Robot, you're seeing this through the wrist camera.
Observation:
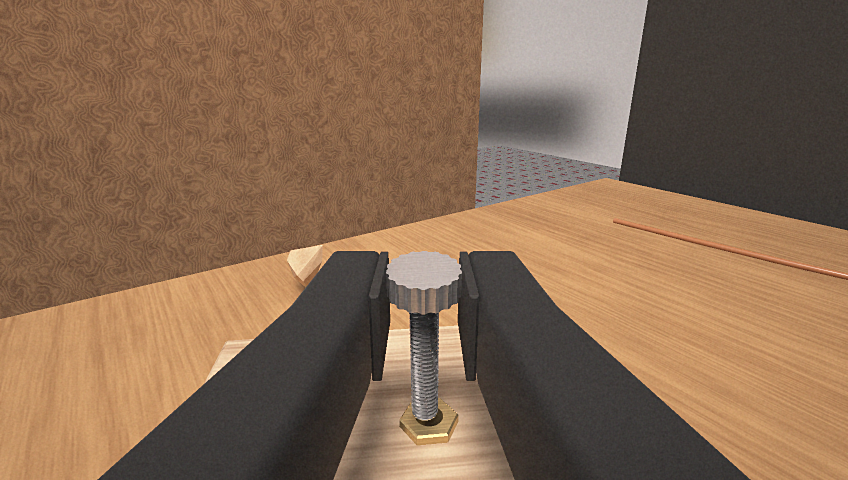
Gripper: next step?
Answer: Swing the held screw's tail end 5° farther from the camera, pivoting on its tip. Move the held screw 1.0 mm right. Then guide it straight in.

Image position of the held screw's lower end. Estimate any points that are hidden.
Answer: (424, 410)

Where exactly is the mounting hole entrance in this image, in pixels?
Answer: (429, 415)

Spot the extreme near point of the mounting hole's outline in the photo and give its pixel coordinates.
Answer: (429, 426)

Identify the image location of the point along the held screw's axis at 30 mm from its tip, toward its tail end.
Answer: (424, 298)

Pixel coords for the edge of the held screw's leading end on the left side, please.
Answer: (411, 410)

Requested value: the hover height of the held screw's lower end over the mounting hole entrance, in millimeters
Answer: 1.5 mm

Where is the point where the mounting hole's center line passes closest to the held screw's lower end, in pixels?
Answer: (429, 410)

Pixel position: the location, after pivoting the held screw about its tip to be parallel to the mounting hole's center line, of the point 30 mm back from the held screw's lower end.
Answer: (424, 291)

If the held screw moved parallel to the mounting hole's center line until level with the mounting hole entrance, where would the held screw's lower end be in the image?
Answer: (424, 415)
